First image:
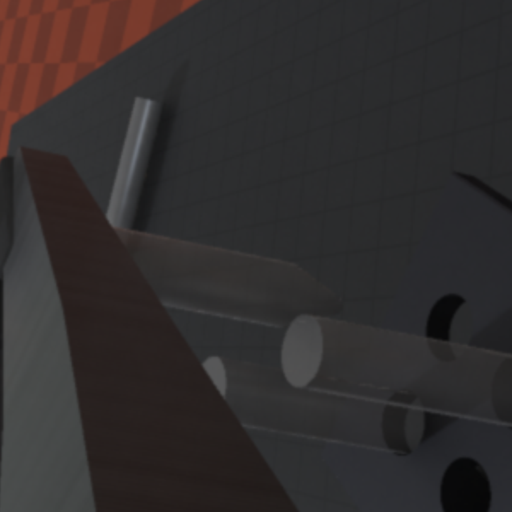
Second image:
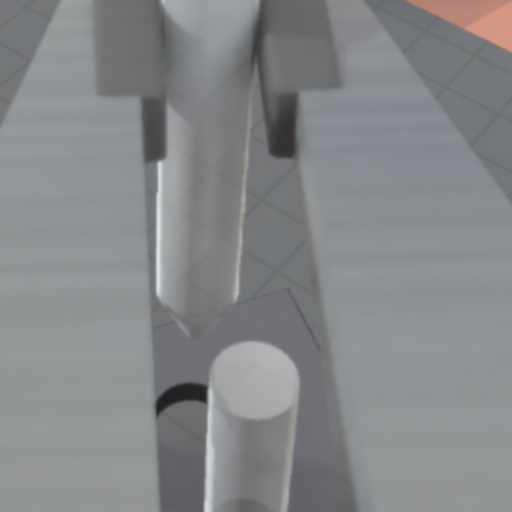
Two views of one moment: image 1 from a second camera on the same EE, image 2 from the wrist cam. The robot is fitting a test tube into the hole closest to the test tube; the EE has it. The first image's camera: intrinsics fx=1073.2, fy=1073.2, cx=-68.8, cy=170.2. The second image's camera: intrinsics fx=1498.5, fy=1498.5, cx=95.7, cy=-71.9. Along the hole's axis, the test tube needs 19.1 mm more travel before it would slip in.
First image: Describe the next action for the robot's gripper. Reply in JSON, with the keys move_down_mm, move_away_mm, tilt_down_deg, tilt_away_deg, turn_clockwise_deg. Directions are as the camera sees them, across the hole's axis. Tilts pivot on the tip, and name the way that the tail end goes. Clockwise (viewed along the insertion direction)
{"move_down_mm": 0.0, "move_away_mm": 0.3, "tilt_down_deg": 0, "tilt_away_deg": 1, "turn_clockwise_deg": 0}
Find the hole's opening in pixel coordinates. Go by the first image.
(448, 327)
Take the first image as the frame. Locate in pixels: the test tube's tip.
(337, 305)
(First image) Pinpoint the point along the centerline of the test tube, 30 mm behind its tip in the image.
(152, 268)
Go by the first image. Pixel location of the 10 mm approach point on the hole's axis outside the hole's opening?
(390, 315)
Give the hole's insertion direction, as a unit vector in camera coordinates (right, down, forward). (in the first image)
[0.96, 0.20, 0.19]
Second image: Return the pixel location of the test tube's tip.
(195, 330)
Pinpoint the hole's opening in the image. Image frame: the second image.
(191, 417)
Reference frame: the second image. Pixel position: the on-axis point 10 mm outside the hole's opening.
(192, 372)
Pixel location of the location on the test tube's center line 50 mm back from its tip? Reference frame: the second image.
(208, 34)
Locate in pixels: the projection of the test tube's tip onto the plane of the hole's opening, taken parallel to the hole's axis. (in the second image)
(193, 419)
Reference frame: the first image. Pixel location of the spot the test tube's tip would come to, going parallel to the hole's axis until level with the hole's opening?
(450, 327)
